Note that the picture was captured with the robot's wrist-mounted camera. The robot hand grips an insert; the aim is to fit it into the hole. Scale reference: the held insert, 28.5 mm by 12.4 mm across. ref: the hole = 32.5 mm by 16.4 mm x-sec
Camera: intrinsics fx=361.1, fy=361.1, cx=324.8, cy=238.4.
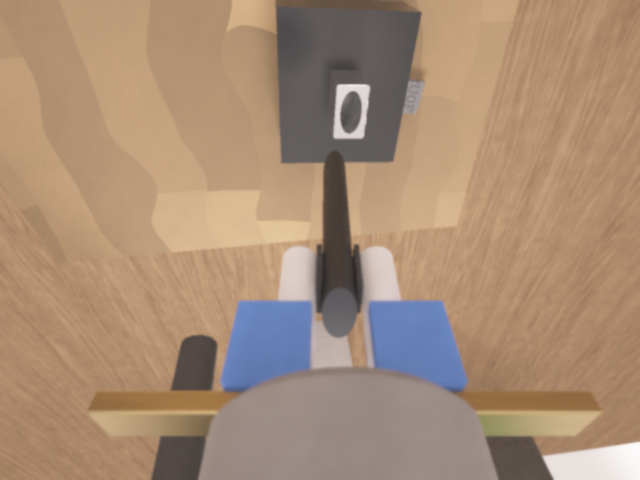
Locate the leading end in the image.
(334, 174)
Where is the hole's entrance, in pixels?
(351, 113)
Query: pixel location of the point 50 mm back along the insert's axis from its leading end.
(336, 233)
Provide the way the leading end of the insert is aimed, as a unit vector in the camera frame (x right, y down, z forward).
[0.00, -0.66, 0.75]
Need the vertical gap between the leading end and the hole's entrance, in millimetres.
89.6 mm
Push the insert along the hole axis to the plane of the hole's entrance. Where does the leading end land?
(318, 111)
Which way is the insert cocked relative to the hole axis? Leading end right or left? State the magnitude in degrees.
right, 6°
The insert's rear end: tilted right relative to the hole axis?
no
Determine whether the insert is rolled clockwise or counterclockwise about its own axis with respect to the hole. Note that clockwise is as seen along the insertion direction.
counterclockwise
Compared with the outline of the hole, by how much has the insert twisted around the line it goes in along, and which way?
Anticlockwise, 3°.
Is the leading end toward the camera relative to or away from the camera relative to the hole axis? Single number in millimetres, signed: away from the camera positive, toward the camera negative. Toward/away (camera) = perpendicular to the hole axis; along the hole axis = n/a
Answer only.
-10.3
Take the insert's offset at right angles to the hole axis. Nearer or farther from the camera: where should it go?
farther
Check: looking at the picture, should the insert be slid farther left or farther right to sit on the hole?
Farther right
